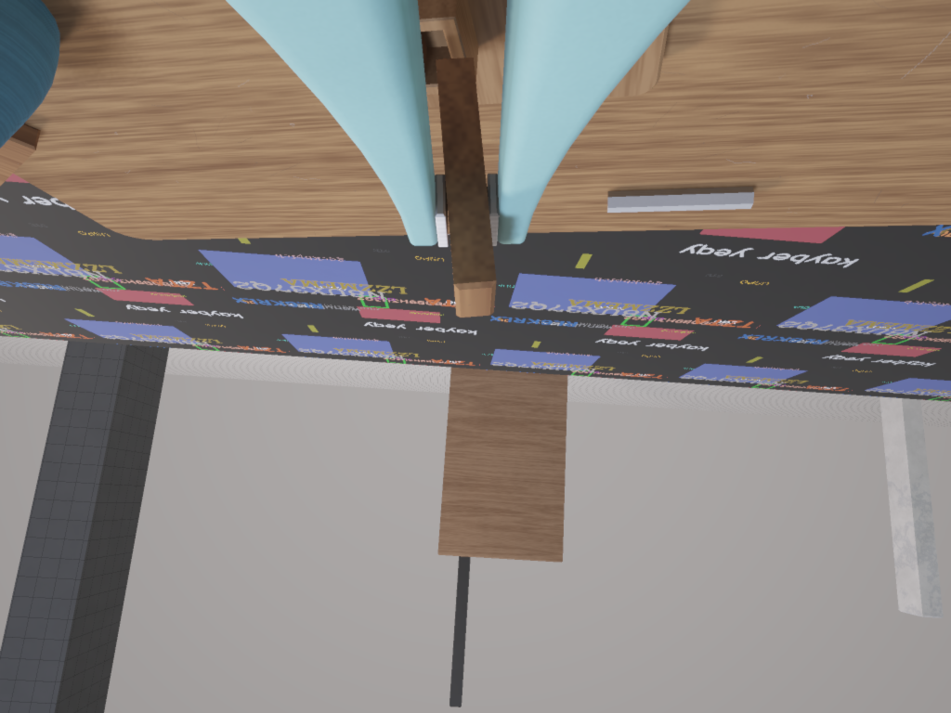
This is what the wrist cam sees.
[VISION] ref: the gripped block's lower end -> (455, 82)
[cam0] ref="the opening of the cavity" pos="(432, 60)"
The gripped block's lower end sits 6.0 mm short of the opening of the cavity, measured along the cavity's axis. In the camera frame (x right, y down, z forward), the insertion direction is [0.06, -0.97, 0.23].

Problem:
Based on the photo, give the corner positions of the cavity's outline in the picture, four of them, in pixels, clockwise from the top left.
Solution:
(403, 34), (442, 31), (458, 84), (423, 86)

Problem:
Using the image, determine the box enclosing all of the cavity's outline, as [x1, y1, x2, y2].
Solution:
[403, 31, 458, 86]

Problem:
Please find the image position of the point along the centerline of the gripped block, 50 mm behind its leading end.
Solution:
(473, 278)

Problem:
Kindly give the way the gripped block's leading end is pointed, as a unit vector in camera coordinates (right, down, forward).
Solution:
[-0.08, -0.95, 0.29]

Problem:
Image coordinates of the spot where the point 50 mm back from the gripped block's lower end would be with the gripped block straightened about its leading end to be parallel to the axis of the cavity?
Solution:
(439, 284)

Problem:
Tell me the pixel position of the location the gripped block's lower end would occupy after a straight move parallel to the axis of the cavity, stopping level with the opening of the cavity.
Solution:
(457, 60)

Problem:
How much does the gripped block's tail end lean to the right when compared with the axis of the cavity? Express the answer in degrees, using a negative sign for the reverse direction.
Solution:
8

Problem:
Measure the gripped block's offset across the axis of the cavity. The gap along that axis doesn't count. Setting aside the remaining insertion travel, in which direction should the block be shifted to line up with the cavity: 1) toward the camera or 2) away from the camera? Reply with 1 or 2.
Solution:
2

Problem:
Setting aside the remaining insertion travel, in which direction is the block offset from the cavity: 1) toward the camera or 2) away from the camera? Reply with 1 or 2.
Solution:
1

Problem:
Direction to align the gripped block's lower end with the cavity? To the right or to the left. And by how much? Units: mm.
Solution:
Left, 6 mm

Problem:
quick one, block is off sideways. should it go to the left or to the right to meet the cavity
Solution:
to the left

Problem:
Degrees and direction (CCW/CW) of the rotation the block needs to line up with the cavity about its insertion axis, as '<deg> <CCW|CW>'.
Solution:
10 CCW

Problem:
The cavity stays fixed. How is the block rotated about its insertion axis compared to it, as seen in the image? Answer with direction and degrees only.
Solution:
clockwise 10 degrees

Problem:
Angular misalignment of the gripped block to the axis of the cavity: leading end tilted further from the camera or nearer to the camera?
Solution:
Further

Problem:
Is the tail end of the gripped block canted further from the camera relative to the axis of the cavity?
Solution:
No
